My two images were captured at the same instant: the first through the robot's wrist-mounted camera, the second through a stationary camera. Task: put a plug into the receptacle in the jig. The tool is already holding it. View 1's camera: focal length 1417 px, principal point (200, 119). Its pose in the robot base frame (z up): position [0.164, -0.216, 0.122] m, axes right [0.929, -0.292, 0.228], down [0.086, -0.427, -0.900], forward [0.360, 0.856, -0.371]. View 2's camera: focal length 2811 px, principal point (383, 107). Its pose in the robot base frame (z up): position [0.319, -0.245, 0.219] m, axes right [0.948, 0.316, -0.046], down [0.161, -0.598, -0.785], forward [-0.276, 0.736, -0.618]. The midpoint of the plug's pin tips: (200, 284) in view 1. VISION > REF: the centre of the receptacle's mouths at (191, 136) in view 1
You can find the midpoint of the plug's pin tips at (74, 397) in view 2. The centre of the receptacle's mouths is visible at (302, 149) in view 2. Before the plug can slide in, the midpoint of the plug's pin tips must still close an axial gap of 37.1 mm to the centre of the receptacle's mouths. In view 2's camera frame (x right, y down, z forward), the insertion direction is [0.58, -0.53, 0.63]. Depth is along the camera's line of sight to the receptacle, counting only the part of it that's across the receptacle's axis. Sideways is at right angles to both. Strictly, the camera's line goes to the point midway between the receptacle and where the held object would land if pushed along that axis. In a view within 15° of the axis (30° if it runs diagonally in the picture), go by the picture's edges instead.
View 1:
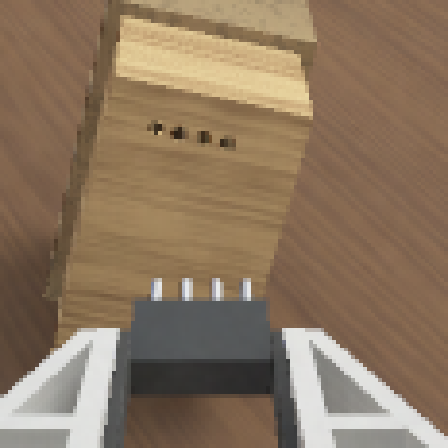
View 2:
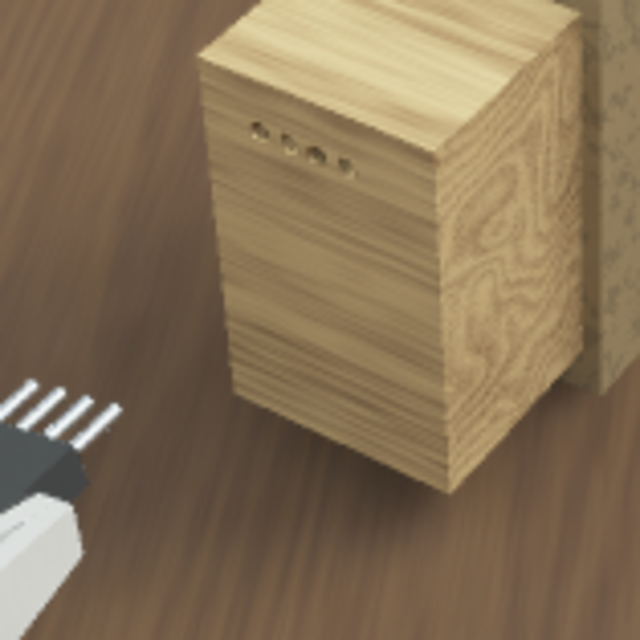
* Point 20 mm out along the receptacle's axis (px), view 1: (192, 198)
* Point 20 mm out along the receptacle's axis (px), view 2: (176, 263)
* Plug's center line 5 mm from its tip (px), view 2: (38, 431)
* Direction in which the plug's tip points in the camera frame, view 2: [0.58, -0.53, 0.61]
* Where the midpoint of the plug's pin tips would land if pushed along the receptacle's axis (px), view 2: (316, 175)
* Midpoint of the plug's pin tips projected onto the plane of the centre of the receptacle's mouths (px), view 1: (197, 155)
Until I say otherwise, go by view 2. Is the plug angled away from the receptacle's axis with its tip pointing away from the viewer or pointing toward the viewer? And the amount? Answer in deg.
Toward, 1°
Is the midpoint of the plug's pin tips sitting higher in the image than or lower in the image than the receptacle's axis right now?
Lower
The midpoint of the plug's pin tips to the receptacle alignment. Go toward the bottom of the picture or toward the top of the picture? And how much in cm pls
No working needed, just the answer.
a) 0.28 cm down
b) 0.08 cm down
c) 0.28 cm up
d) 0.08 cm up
c
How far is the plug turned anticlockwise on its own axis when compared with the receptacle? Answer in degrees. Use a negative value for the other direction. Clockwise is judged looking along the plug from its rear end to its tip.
13
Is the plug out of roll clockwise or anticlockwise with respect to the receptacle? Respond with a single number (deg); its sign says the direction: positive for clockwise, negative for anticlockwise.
-13
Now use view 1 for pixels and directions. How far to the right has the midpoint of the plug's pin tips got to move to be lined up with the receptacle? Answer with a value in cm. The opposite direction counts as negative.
-0.08
